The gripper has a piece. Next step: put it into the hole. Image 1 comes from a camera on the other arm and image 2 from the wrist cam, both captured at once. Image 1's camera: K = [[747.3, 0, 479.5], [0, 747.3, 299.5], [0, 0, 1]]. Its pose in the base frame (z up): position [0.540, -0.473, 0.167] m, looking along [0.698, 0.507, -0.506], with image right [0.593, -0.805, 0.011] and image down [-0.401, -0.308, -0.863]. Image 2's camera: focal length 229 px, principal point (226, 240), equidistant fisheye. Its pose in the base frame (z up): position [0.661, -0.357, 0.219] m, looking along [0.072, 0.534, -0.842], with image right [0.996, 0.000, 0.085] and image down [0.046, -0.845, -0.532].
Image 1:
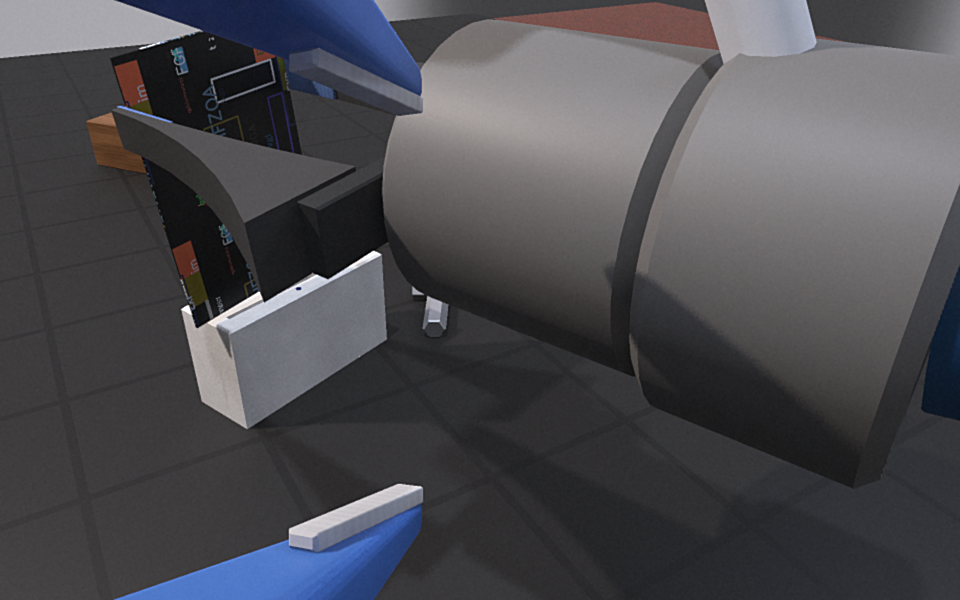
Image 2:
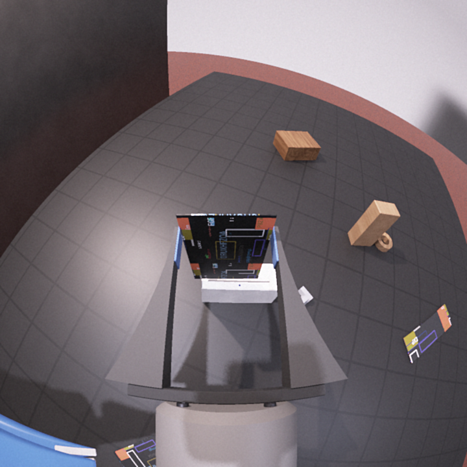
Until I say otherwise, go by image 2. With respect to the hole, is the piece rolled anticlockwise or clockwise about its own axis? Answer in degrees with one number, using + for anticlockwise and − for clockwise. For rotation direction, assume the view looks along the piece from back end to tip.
0
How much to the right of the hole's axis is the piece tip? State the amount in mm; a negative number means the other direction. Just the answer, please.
-11.5
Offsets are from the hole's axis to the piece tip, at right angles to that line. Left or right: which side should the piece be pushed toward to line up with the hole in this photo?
right
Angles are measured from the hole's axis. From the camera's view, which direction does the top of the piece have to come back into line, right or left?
Right
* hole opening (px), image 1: (291, 286)
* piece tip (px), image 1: (262, 289)
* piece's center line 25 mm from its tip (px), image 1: (246, 224)
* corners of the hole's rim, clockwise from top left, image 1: (226, 316), (344, 257), (347, 259), (230, 318)
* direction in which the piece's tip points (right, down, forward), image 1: [0.04, 0.83, 0.56]
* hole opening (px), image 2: (239, 281)
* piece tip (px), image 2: (226, 278)
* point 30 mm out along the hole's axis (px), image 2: (244, 266)
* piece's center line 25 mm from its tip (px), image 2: (226, 265)
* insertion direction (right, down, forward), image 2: [-0.09, 0.53, 0.84]
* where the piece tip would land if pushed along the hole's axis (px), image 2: (226, 280)
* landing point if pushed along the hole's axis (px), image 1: (264, 298)
